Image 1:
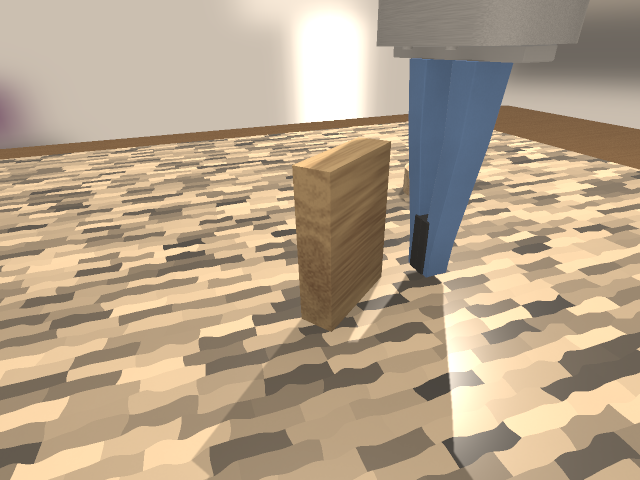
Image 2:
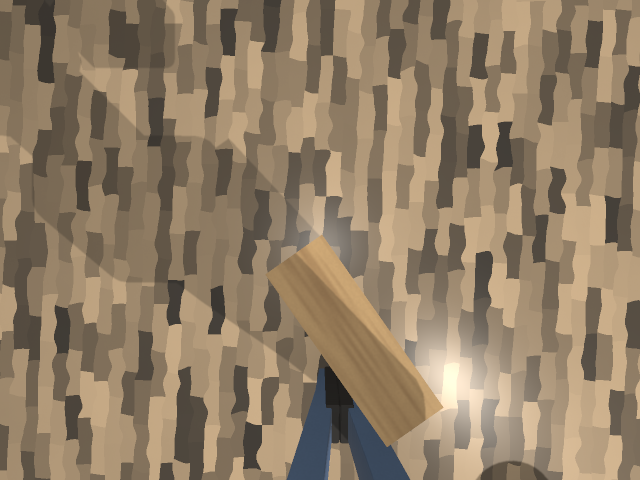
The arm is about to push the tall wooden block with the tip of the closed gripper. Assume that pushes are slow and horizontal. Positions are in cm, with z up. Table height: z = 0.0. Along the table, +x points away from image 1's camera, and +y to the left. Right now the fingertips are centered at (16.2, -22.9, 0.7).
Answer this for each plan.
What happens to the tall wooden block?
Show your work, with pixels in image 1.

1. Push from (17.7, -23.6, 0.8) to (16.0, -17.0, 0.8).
Center of mass: (345, 231)
Path: (431, 252) to (336, 267)
Looking along the push, its line passes 1.9 cm right of the center of mass.
Pushing on the right turns it counterclockwise.
Answer: It slides, and turns counterclockwise by about 30° (seen from above).
